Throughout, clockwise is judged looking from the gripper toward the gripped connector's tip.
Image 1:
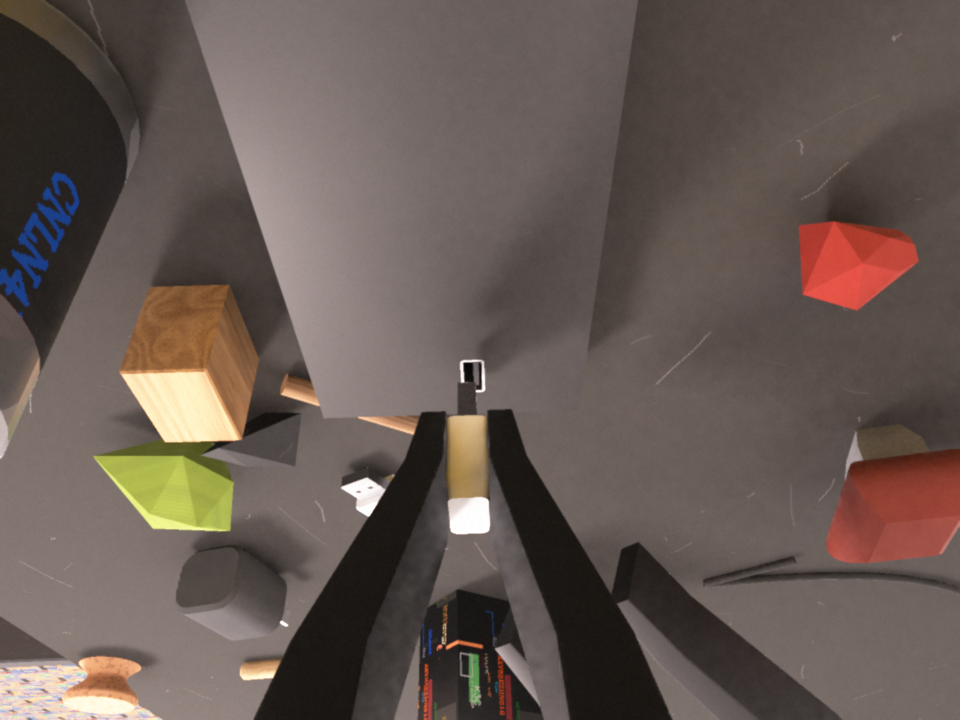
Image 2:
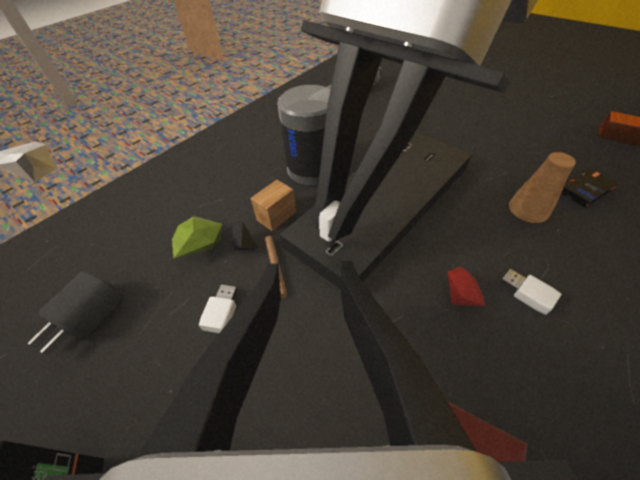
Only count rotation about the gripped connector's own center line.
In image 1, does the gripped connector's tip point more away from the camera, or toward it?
Away
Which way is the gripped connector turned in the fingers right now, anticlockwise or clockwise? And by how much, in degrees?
0 degrees
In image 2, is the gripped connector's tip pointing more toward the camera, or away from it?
Away
